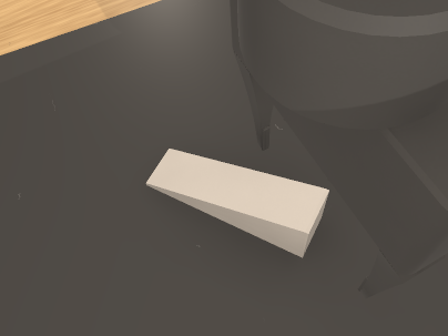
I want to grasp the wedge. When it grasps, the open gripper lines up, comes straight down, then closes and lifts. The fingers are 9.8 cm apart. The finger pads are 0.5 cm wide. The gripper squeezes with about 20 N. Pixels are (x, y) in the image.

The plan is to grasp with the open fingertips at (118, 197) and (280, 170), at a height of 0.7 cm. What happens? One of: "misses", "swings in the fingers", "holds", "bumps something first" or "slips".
slips
